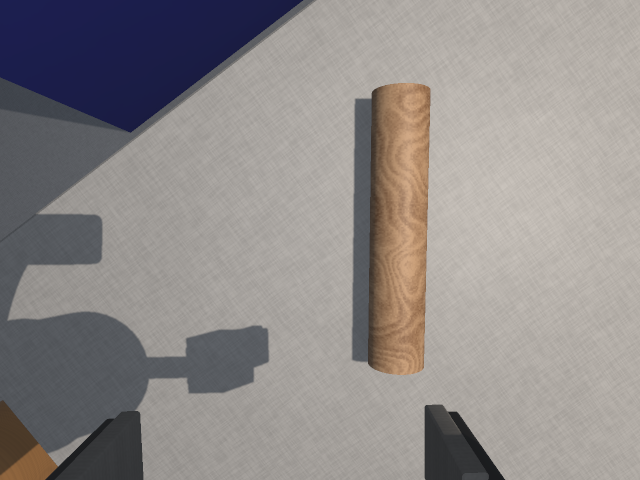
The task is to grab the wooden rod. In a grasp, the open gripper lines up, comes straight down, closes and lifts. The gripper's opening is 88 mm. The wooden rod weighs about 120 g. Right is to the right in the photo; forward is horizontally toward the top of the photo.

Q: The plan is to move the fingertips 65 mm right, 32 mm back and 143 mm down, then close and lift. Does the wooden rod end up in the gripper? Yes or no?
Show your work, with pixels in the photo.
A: Open fingertips: (333, 368) and (462, 365)
Their height above the table: 19 mm
Way in: clear.
The fingers overlap it by 19 mm from their tips.
Width at the pads: 36 mm
Once gripped, the pads press on it about 5° from head-on.
Weight: about 120 g
Center of mass: (398, 231), 88 mm horizontally from the middle of where it's gripped
The pads can hold that.
Answer: Yes

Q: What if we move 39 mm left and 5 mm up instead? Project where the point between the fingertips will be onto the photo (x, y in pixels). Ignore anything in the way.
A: (153, 454)

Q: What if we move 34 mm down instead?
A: (290, 394)

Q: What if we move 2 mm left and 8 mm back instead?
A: (277, 468)

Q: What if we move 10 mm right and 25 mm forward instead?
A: (314, 366)
